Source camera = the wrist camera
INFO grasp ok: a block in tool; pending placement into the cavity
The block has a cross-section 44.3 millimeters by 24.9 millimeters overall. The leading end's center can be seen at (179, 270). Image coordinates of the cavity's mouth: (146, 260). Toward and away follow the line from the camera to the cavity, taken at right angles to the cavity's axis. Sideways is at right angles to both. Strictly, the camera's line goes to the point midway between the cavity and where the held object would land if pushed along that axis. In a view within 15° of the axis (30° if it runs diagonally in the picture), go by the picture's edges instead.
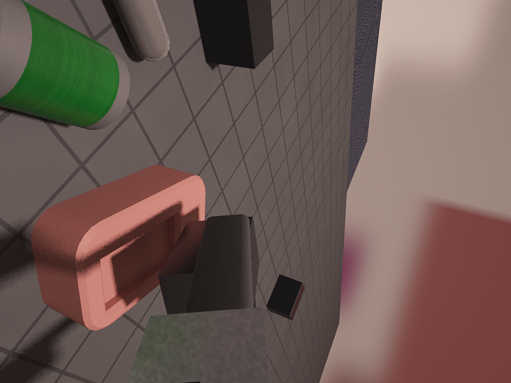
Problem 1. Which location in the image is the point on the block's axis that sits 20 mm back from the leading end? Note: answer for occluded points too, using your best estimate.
(224, 267)
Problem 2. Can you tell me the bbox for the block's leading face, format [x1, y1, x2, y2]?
[157, 223, 195, 328]
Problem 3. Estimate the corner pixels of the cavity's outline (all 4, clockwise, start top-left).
(104, 261), (178, 215), (178, 259), (109, 313)
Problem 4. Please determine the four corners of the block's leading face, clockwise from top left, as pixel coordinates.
(186, 223), (195, 266), (170, 328), (157, 275)
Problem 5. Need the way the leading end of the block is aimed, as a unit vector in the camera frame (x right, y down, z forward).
[-0.99, 0.09, 0.11]
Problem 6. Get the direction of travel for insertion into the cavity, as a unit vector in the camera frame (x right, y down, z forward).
[-0.89, -0.25, 0.38]
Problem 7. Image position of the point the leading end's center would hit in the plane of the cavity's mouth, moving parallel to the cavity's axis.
(148, 257)
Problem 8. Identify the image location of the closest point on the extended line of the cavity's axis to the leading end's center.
(177, 273)
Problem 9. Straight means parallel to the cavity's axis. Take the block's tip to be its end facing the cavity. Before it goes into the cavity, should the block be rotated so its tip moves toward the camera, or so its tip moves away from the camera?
It should be rotated so its tip moves away from the camera.
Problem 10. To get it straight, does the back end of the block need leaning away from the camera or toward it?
Toward the camera
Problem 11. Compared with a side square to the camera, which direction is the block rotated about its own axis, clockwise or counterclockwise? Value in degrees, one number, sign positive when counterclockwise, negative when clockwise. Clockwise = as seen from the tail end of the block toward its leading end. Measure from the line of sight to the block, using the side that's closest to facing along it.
32
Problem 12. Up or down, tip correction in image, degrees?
Up 25°
